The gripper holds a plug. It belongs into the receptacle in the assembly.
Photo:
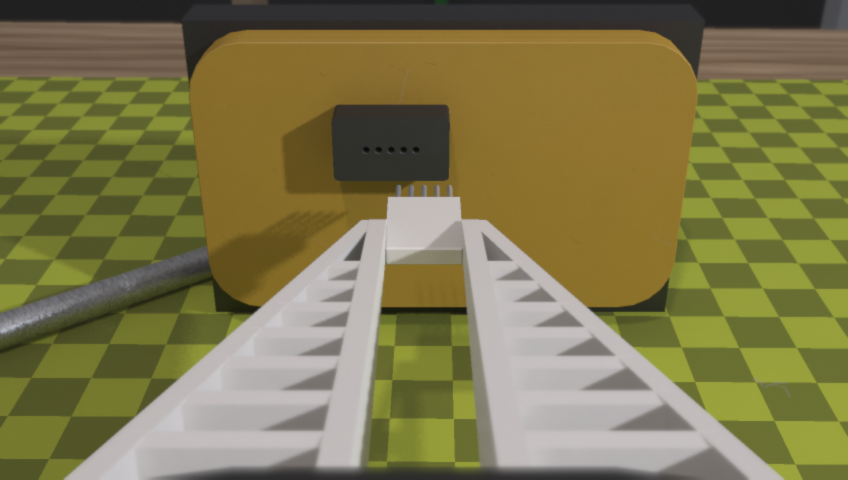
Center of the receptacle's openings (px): [390, 150]
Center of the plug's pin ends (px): [424, 187]
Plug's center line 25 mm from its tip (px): [423, 252]
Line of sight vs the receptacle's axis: 23°
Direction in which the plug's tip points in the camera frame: [0.00, -0.51, 0.86]
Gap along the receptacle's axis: 8 mm
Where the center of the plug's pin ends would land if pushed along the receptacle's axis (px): [424, 170]
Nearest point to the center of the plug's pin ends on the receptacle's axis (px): [389, 166]

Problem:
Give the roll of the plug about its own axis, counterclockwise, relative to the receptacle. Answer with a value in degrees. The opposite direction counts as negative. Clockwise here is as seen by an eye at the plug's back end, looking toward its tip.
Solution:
0

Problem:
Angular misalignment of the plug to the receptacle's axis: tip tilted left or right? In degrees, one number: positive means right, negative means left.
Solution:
0

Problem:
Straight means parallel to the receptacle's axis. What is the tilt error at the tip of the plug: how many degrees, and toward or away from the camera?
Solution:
3° toward the camera

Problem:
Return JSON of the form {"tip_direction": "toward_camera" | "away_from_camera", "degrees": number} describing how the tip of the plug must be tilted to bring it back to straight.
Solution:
{"tip_direction": "away_from_camera", "degrees": 3}

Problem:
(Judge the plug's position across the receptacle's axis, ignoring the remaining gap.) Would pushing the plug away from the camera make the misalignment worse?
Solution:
Yes

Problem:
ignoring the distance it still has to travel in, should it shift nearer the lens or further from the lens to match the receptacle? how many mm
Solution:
nearer the lens, 4 mm
